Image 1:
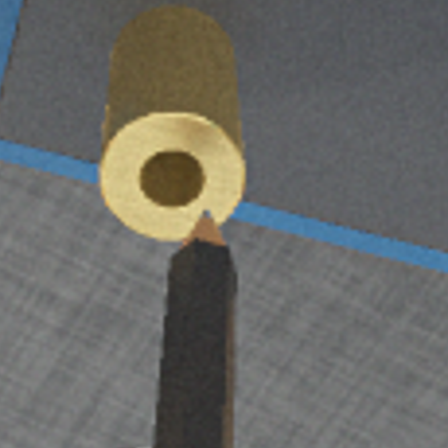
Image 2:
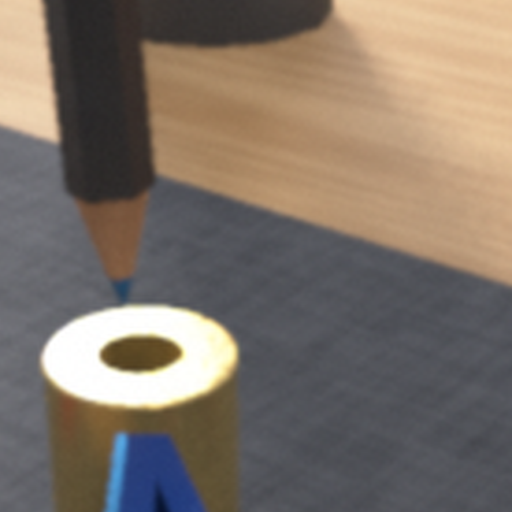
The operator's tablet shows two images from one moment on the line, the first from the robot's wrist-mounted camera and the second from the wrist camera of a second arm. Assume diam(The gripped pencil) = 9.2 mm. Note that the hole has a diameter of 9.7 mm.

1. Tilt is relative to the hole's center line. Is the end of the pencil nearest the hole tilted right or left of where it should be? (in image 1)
right
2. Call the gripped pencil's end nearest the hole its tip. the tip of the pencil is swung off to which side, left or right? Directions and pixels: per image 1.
right
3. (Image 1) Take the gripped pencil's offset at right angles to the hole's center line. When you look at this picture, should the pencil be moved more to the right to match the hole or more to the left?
left
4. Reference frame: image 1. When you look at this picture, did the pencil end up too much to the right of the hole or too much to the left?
right
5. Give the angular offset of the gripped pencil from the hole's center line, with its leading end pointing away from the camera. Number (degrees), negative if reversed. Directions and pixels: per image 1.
-4
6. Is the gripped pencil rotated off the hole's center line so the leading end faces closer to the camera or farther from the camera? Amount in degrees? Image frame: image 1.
closer, 4°
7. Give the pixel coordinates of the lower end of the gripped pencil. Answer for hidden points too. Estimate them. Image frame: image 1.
(206, 211)
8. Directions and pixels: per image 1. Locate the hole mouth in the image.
(172, 179)
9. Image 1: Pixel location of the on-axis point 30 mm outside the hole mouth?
(171, 295)
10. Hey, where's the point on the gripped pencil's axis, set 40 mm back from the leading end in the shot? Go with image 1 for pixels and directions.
(195, 410)
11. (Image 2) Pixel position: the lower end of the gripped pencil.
(123, 301)
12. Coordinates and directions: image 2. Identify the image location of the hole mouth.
(140, 353)
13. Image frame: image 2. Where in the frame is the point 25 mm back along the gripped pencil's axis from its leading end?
(97, 67)
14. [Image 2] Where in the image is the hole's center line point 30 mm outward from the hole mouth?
(129, 90)
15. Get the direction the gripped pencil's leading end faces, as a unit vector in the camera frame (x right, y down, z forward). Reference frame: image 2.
[0.09, 0.91, 0.40]
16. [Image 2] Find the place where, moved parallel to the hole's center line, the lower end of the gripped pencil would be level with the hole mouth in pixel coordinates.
(127, 375)
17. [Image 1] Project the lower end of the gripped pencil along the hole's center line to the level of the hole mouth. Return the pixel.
(205, 181)
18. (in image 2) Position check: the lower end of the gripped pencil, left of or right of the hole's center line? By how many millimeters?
left, 2 mm
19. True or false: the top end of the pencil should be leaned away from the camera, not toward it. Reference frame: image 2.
False
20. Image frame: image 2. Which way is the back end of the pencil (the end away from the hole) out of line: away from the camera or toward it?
Away from the camera
